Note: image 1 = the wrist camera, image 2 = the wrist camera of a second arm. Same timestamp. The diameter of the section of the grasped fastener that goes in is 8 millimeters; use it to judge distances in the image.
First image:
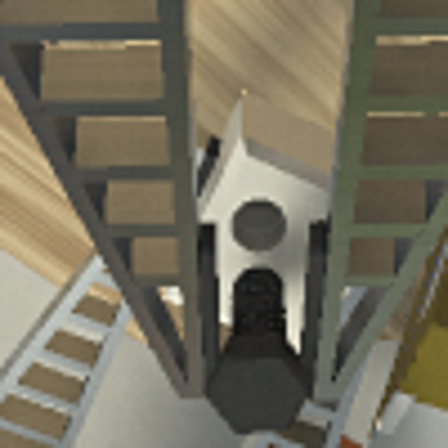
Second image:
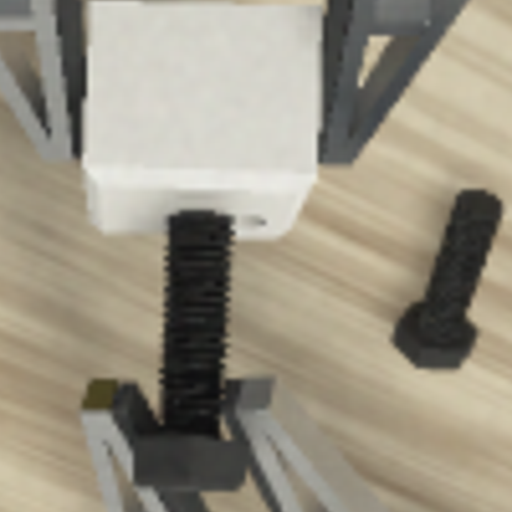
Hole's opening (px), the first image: (258, 225)
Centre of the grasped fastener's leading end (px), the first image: (258, 289)
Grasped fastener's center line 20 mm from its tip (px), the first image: (258, 355)
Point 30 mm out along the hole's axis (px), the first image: (257, 323)
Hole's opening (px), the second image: (232, 221)
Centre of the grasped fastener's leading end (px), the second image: (201, 217)
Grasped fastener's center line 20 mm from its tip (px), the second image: (192, 392)
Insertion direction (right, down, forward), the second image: [0.05, -1.00, 0.06]
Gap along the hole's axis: 0.15 cm
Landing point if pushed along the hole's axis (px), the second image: (201, 203)
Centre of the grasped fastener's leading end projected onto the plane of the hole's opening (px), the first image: (258, 284)

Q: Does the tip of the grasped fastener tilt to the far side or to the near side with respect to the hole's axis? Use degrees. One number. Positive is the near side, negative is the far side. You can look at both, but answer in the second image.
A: 0

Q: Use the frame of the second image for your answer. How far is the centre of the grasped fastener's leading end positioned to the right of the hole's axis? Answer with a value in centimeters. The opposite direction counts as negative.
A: -0.36

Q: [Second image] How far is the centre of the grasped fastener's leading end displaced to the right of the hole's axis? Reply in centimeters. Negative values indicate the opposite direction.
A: -0.36

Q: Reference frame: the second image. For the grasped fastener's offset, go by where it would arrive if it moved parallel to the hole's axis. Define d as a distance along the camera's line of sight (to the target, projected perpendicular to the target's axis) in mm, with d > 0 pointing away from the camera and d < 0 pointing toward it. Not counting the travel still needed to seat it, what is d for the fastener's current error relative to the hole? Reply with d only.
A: -8.6

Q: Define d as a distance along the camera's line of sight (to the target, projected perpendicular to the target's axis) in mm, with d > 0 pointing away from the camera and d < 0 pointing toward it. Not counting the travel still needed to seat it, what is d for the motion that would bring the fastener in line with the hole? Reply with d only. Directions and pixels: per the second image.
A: 8.6
